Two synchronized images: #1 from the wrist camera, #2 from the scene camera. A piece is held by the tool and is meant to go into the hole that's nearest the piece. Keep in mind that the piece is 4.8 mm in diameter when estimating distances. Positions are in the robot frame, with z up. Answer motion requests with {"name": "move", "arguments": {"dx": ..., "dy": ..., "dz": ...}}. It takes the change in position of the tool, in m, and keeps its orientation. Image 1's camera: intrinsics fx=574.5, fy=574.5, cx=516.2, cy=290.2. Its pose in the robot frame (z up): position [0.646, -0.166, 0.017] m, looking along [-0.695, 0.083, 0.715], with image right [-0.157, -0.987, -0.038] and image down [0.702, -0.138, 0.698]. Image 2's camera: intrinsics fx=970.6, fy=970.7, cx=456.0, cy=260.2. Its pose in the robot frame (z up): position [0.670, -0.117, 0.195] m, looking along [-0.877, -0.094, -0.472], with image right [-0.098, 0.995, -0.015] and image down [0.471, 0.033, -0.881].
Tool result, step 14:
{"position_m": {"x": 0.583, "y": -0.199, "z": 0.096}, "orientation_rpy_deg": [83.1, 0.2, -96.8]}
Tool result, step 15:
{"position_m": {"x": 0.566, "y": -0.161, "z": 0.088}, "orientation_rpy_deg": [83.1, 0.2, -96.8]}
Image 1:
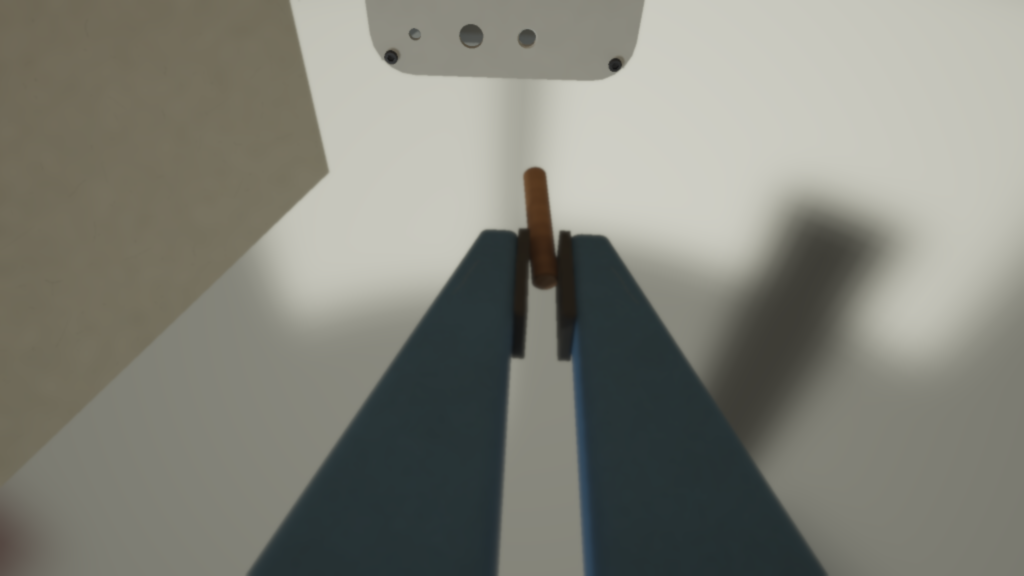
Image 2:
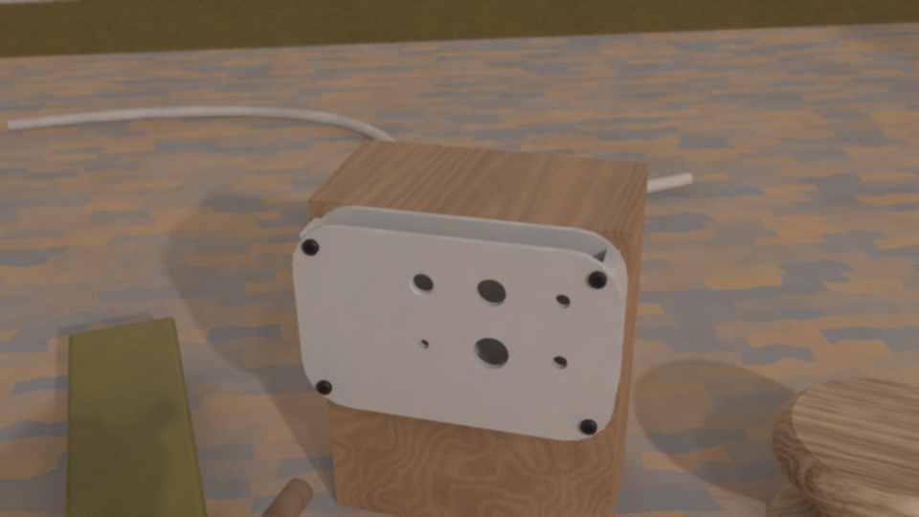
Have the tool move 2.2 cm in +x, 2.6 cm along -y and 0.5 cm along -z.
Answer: {"name": "move", "arguments": {"dx": 0.022, "dy": -0.026, "dz": -0.005}}
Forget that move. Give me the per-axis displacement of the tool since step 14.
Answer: {"x": -0.017, "y": 0.038, "z": -0.008}
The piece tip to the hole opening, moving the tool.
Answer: {"name": "move", "arguments": {"dx": -0.069, "dy": 0.012, "dz": 0.001}}
